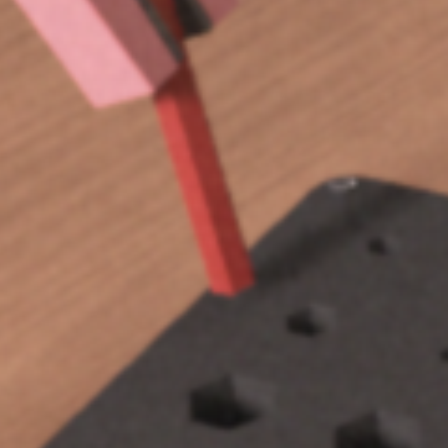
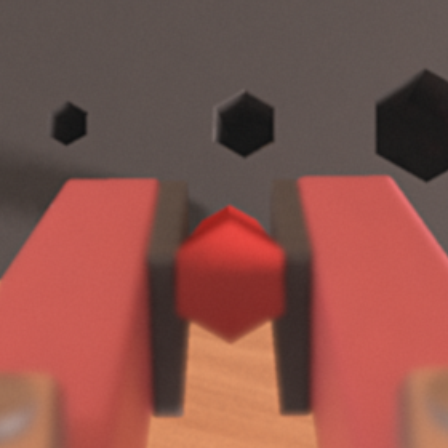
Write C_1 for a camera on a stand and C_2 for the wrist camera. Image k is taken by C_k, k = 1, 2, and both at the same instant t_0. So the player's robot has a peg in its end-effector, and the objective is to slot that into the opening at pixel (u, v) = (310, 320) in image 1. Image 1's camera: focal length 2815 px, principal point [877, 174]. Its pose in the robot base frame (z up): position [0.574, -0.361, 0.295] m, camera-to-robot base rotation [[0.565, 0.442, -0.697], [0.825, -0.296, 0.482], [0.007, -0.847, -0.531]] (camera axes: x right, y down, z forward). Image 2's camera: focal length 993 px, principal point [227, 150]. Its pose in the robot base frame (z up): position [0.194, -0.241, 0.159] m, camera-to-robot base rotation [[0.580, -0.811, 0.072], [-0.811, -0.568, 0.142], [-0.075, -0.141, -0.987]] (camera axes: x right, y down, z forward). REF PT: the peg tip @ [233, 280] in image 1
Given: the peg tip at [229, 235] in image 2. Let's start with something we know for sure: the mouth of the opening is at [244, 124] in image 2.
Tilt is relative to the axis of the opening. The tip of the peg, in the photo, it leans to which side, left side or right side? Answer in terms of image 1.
right
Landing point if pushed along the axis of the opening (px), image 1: [235, 296]
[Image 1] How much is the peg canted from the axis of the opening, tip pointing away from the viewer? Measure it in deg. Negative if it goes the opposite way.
0
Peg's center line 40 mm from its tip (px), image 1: [171, 80]
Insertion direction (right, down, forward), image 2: [0.07, 0.14, 0.99]
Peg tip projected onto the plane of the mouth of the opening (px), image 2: [231, 236]
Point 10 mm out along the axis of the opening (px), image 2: [239, 111]
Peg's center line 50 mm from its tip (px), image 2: [229, 265]
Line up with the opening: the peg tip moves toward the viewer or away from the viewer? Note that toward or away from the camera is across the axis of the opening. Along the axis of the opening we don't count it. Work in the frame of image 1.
Toward
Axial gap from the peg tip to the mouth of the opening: 3.2 mm
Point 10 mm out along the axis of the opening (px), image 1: [303, 270]
